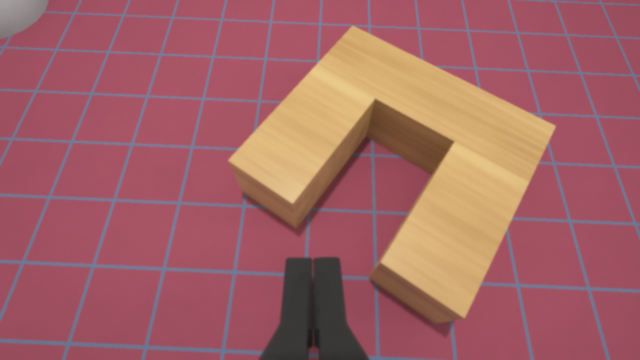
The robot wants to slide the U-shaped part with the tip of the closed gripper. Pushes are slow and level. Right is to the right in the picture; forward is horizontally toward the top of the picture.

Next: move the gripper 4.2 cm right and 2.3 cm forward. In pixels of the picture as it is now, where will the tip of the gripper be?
[434, 201]

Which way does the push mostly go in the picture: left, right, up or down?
right

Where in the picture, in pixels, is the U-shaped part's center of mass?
[395, 152]

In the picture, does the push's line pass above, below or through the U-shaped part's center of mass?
Below it

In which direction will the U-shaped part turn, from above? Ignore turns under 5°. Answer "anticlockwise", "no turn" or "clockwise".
anticlockwise

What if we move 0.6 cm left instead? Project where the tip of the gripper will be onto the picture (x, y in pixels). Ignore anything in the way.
[294, 266]

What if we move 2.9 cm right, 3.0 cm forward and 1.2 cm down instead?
[389, 195]

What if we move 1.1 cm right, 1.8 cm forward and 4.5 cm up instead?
[362, 144]

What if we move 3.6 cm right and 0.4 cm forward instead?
[422, 256]

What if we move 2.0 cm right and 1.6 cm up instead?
[383, 255]
